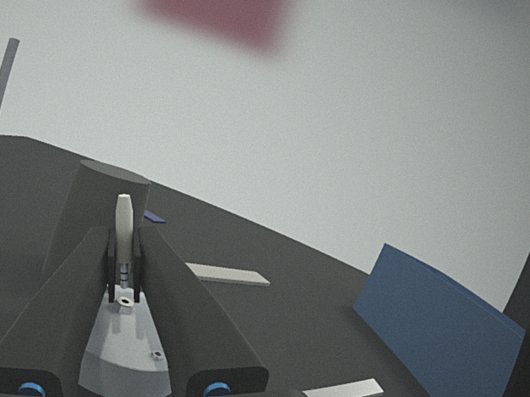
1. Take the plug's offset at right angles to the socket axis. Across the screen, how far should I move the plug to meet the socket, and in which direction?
2.5 mm to the right
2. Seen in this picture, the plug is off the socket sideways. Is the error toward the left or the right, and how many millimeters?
Toward the left, 2.5 mm
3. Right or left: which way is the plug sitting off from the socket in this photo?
left
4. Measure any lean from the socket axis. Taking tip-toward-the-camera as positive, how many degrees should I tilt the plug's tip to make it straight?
3 degrees
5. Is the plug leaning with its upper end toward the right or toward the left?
Its upper end is leaning toward the left.
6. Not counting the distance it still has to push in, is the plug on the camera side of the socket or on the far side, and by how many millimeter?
On the far side, 8.4 mm.
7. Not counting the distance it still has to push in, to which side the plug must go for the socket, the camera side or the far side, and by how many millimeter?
To the camera side, 8.4 mm.
